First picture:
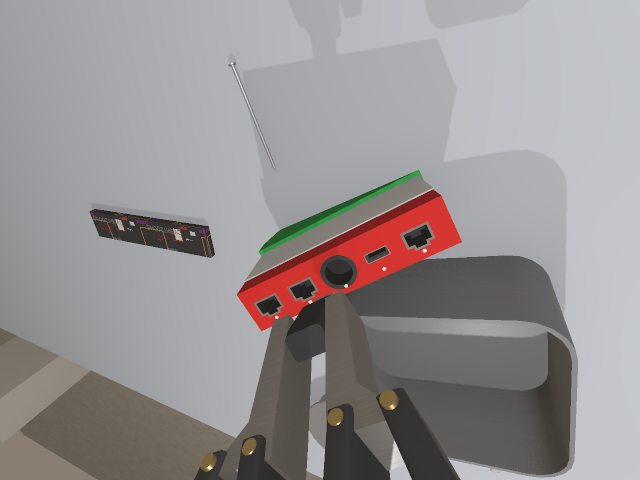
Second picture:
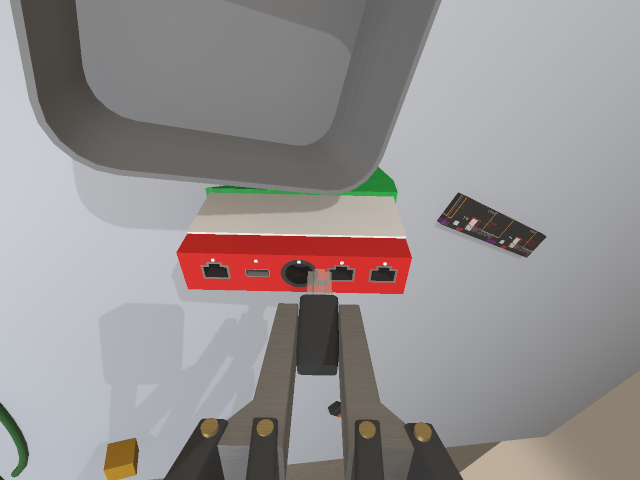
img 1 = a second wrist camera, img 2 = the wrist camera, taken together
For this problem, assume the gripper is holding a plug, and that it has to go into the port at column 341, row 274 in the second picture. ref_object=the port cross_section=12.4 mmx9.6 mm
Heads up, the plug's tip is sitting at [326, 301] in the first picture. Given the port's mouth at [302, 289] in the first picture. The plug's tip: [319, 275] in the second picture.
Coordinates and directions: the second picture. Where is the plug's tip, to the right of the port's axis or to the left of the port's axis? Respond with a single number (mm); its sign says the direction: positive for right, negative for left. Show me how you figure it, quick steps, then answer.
Leading end at [319, 275], port at [341, 274]
Gap along the axis ≈ 9.3 mm
Pushed straight in, it lands at [320, 262]
Its miss has a component of 20.8 px left
Scale that way ≈ 1.9 px/mm
Offset = 20.8 / 1.9 = 10.9 mm
Final answer: -10.9
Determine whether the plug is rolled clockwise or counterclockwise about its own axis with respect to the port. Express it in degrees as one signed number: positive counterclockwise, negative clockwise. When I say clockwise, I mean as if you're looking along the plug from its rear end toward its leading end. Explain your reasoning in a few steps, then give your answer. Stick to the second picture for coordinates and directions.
Across its leading end, its midline runs from [308, 274] to [331, 275]
Matched to the port, that would run from [308, 274] to [331, 275]
So it's rolled about 0°
Final answer: 0
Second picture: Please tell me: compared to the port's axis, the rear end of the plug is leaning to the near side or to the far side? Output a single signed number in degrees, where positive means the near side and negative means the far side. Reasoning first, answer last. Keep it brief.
Leading end at [319, 275]
30 mm back along its center line: [318, 331]
If it were straight, that would be at [318, 323]
The difference has a component of 8.6 px to the far side
At about 1.49 px/mm, that's 8.6 / 1.49 = 5.8 mm
Its rear end leans asin(5.8 / 30) = 11° that way, so its leading end points to the near side
Final answer: -11
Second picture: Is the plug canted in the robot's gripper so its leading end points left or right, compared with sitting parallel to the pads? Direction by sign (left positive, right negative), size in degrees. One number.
0
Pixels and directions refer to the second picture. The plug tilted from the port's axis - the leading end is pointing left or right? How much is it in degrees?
Right, 1°
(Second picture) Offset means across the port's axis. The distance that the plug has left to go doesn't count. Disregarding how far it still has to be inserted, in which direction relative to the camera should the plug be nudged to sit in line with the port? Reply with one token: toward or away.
away
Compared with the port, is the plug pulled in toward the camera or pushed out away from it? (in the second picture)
Pulled in
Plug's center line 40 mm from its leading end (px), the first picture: [311, 335]
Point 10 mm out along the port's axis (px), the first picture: [300, 298]
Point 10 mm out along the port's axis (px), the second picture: [341, 288]
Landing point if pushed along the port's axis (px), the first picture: [328, 292]
